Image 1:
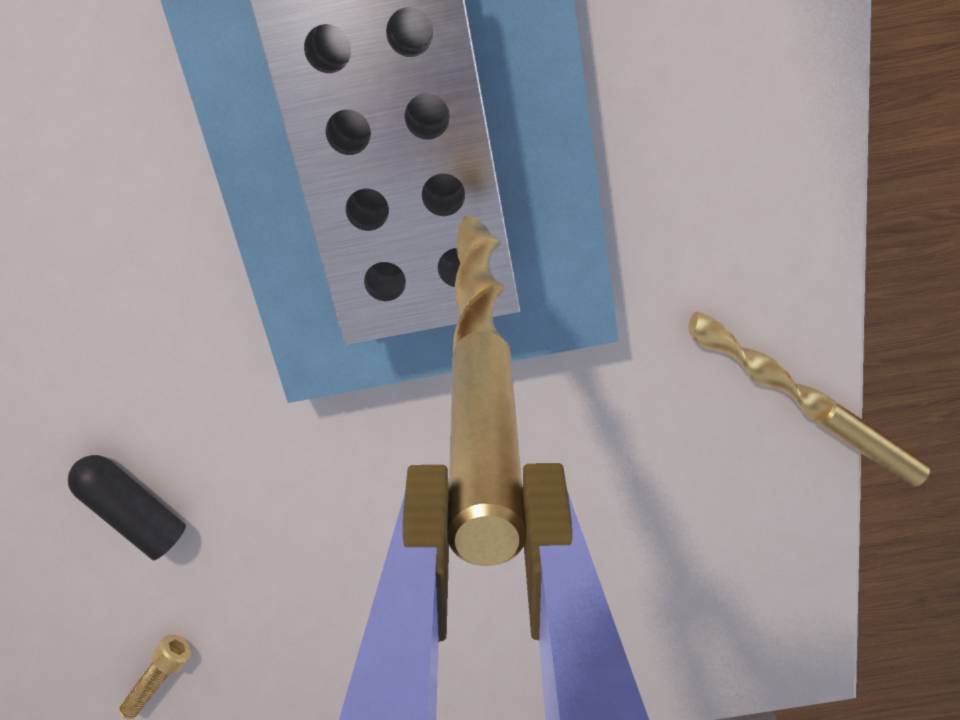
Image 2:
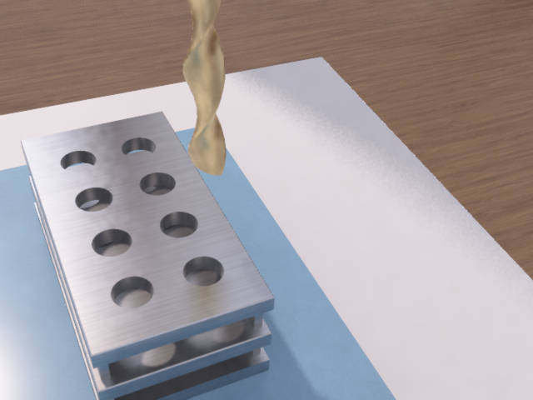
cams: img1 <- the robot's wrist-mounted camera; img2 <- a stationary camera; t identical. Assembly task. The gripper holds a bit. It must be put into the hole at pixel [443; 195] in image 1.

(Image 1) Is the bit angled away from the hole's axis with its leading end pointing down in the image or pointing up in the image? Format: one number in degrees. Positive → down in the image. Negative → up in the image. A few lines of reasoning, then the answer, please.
Leading end at (478, 232)
50 mm back along its center line: (480, 307)
If it were straight, that would be at (486, 294)
The difference has a component of 13.2 px down in the image
At about 3.98 px/mm, that's 13.2 / 3.98 = 3.3 mm
Its rear end leans asin(3.3 / 50) = 4° that way, so its leading end points up in the image
=> -4
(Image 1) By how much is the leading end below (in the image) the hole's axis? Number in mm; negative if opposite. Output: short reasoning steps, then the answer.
Leading end at (478, 232), hole at (443, 195)
Gap along the axis ≈ 27.7 mm
Pushed straight in, it lands at (474, 206)
Its miss has a component of 11.7 px down in the image
Scale that way ≈ 3.15 px/mm
Offset = 11.7 / 3.15 = 3.7 mm
=> 3.7
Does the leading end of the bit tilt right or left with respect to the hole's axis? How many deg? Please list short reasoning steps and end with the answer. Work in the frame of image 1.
Leading end at (478, 232)
50 mm back along its center line: (480, 307)
If it were straight, that would be at (486, 294)
The difference has a component of 6.4 px left
At about 4.25 px/mm, that's 6.4 / 4.25 = 1.5 mm
Its rear end leans asin(1.5 / 50) = 2° that way, so its leading end points right
=> 2° right
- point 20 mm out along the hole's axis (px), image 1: (443, 212)
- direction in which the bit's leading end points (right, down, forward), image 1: [-0.01, -0.48, 0.88]
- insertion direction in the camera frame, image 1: [-0.04, -0.42, 0.91]
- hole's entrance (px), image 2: (179, 224)
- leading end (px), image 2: (207, 166)
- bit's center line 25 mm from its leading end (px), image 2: (205, 105)
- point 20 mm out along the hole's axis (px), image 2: (177, 181)
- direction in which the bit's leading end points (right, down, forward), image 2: [-0.03, 0.70, 0.71]
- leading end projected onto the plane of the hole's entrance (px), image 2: (208, 227)
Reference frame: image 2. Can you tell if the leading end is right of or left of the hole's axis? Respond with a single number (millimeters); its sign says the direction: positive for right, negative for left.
10.2
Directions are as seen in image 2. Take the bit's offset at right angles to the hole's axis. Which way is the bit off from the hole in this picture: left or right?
right
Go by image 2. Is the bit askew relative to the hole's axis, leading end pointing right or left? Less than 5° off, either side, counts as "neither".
neither
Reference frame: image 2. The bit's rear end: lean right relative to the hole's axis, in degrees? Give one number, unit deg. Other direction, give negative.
-1
